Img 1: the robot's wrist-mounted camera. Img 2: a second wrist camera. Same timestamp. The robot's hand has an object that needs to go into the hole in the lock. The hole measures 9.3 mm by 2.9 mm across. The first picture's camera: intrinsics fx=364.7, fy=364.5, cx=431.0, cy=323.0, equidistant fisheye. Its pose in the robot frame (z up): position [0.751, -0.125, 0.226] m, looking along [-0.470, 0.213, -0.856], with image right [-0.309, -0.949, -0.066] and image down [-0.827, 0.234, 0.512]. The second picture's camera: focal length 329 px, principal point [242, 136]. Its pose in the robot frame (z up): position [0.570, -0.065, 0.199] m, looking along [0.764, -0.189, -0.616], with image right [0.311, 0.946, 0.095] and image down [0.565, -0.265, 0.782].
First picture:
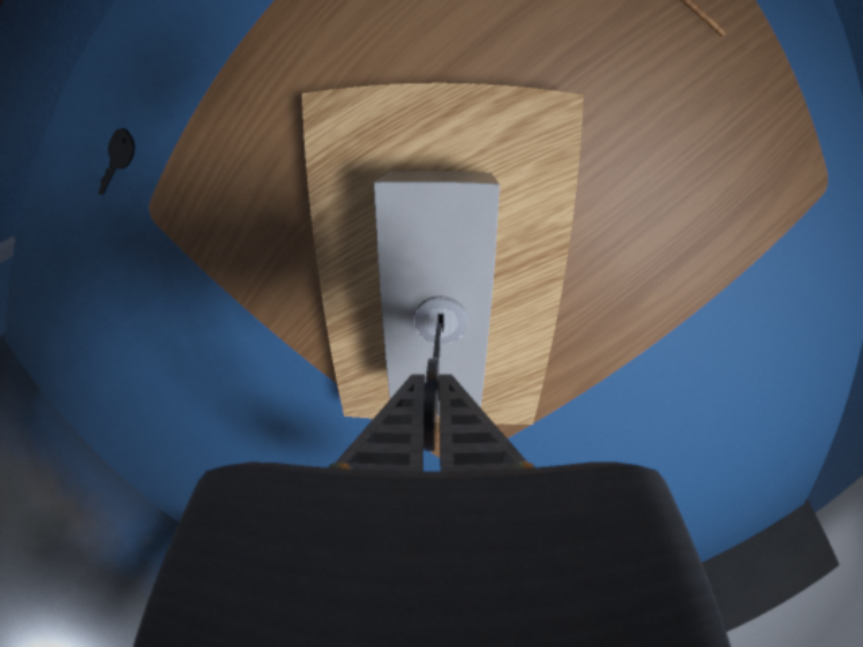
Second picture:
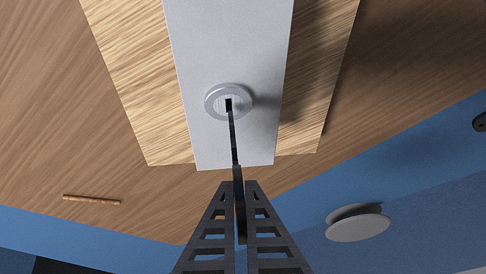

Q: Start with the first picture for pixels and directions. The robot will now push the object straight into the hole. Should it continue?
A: Yes. It's lined up and straight, so guide it straight in.
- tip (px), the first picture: [439, 328]
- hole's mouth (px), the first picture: [440, 322]
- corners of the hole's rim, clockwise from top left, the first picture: [437, 313], [444, 313], [443, 332], [437, 331]
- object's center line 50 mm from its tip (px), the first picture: [431, 413]
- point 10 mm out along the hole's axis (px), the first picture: [439, 335]
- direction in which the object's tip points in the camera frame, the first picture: [0.07, -0.51, 0.86]
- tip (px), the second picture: [230, 112]
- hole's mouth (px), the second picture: [228, 105]
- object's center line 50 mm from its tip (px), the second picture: [240, 214]
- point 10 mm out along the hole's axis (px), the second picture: [230, 121]
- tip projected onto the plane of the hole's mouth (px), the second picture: [229, 105]
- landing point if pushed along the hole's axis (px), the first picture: [439, 322]
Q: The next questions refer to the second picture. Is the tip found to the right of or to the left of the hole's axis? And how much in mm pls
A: 0 mm
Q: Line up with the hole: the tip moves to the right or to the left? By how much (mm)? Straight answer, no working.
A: 0 mm
